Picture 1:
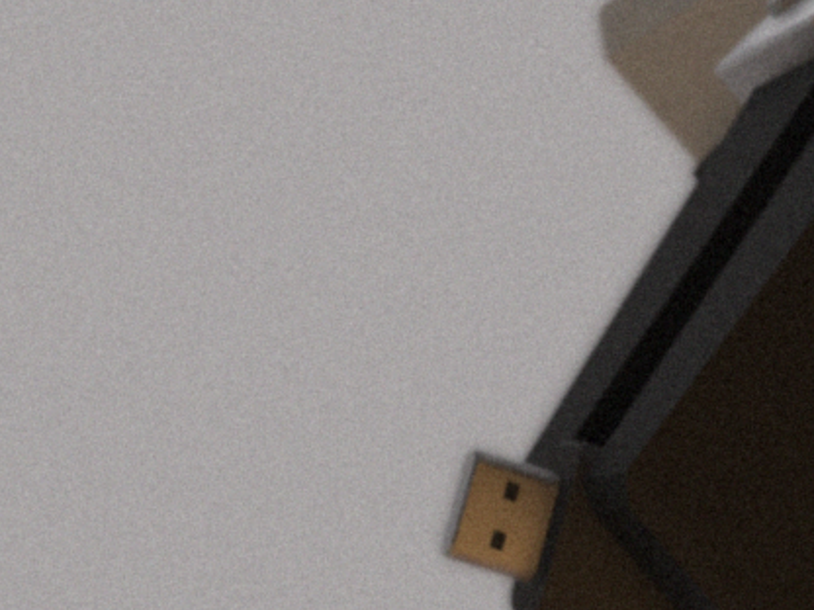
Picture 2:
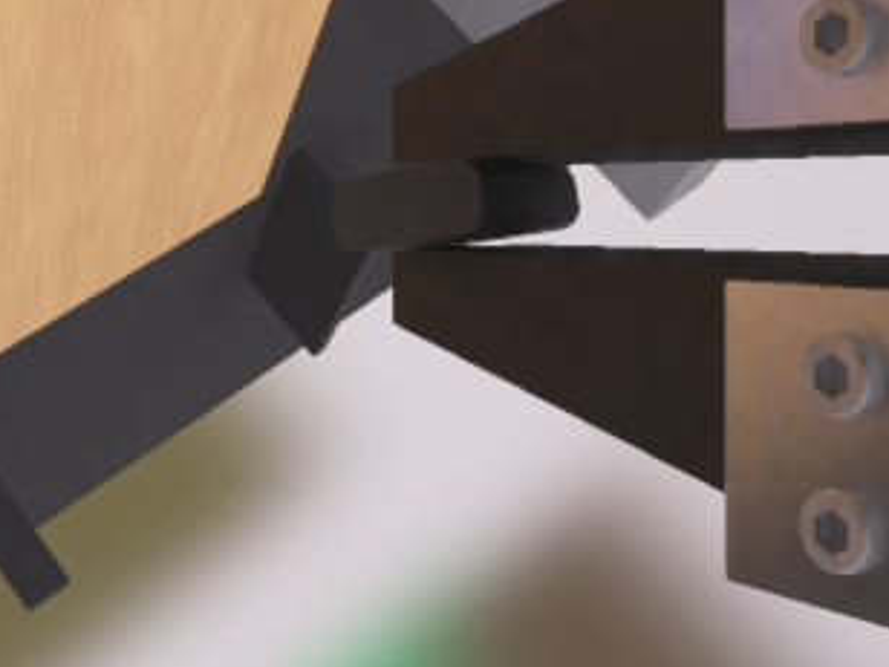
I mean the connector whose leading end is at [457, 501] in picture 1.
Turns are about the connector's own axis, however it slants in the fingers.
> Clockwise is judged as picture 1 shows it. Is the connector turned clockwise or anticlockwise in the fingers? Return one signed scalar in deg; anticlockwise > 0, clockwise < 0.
-9
